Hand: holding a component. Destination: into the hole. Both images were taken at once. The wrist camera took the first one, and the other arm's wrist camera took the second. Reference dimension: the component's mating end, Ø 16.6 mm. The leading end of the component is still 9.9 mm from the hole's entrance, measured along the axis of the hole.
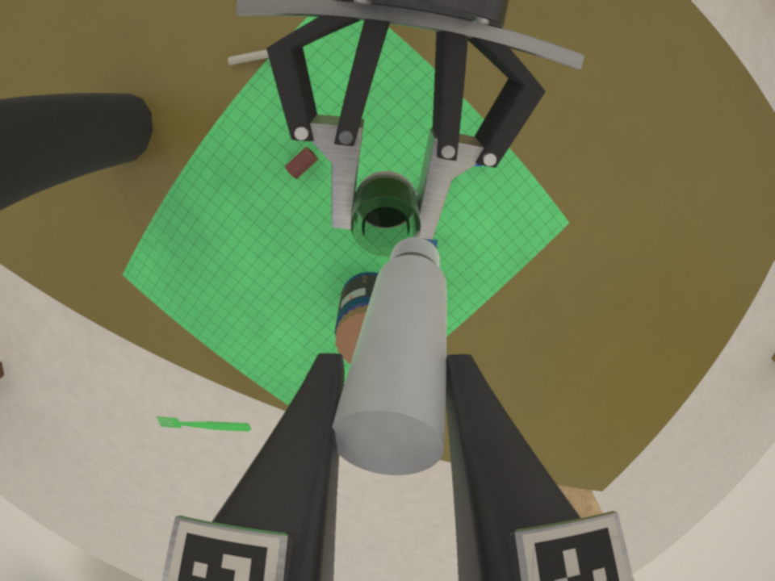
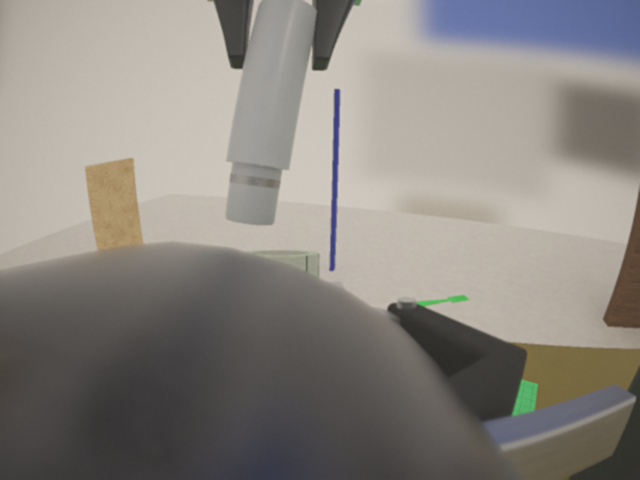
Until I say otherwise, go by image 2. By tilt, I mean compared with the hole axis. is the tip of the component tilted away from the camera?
yes
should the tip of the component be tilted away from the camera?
no
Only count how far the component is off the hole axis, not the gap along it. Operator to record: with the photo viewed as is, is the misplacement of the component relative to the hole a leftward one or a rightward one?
Leftward
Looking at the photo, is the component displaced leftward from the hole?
Yes
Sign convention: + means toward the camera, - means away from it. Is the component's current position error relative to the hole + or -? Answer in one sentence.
The error is -.
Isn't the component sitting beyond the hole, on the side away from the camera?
Yes
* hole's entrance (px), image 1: (385, 228)
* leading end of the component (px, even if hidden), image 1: (415, 258)
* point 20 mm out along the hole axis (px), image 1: (385, 261)
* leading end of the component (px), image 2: (249, 220)
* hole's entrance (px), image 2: (280, 252)
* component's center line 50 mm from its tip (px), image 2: (274, 72)
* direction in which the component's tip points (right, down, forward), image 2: [-0.16, 0.97, 0.16]
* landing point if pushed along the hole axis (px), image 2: (249, 251)
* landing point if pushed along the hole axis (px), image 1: (413, 242)
